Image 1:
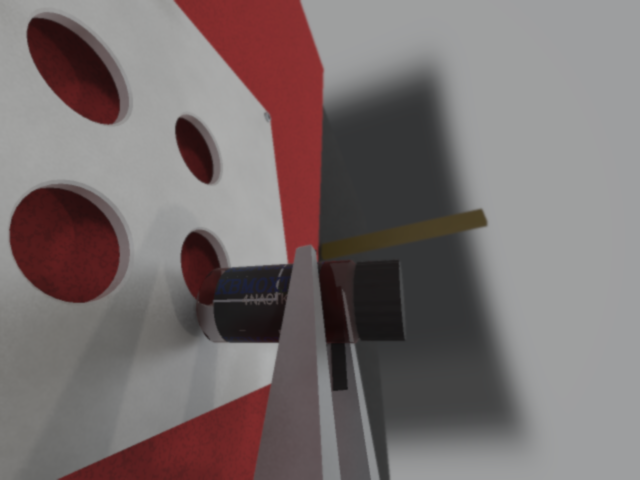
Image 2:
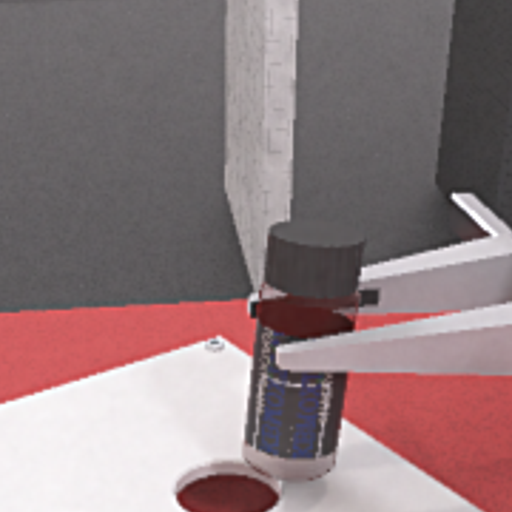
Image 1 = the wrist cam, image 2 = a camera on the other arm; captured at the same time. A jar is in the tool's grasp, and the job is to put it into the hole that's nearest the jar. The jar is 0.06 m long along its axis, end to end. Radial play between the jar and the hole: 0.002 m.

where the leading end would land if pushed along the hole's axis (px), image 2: (287, 482)
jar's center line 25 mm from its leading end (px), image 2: (299, 374)
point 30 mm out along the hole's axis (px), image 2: (227, 387)
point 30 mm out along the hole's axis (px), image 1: (284, 249)
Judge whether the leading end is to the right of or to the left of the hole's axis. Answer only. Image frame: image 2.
right
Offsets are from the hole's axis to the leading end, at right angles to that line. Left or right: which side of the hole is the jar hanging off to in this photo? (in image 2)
right
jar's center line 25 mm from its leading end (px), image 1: (285, 302)
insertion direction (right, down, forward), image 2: [0.04, 0.81, 0.59]
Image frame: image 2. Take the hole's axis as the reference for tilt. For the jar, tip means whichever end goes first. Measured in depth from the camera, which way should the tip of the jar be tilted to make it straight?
Away from the camera
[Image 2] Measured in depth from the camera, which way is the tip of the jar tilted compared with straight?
Toward the camera
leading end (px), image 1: (214, 304)
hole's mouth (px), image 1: (208, 266)
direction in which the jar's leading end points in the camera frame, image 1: [-0.96, 0.08, 0.26]
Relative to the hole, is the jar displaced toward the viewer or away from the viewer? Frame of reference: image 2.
Away from the viewer
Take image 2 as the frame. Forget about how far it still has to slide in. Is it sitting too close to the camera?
No
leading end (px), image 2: (287, 464)
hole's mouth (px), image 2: (227, 489)
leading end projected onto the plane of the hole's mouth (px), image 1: (200, 307)
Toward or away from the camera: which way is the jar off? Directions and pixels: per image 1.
Toward the camera
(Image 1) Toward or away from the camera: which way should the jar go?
Away from the camera
